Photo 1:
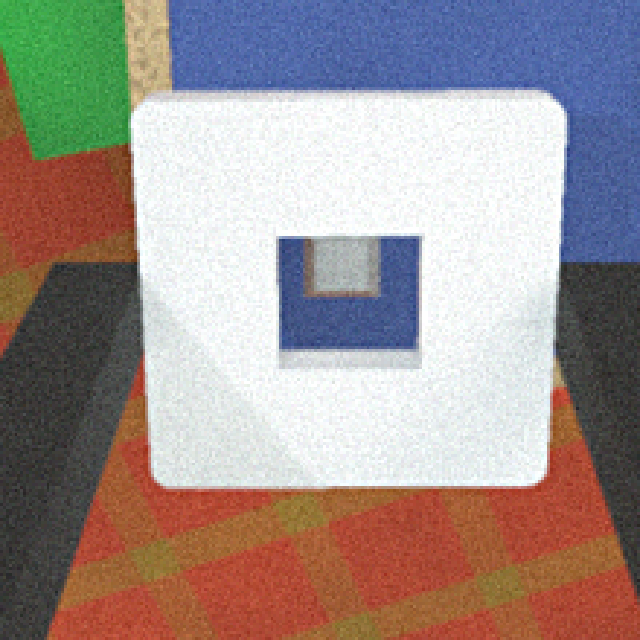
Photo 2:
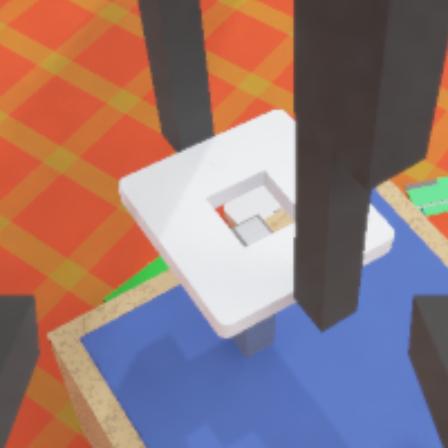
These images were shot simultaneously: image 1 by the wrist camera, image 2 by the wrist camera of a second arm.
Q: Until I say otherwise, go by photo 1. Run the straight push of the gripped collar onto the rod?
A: No. Swing the gripped collar's tail end 3° to the far side, pivoting on its leading end. Then guide it straight on.
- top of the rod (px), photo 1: (341, 266)
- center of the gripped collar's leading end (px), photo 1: (348, 286)
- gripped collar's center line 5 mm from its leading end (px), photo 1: (349, 300)
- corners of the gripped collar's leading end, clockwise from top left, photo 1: (139, 91), (557, 90), (536, 460), (160, 462)
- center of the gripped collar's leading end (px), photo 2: (253, 222)
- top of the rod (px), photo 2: (252, 231)
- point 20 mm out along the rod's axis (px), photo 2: (253, 182)
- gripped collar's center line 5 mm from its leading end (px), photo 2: (254, 210)
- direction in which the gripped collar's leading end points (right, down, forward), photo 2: [-0.03, 0.59, 0.81]
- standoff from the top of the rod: 5.2 mm
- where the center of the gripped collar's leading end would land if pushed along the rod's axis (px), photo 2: (253, 234)
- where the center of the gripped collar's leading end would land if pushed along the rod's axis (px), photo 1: (348, 269)
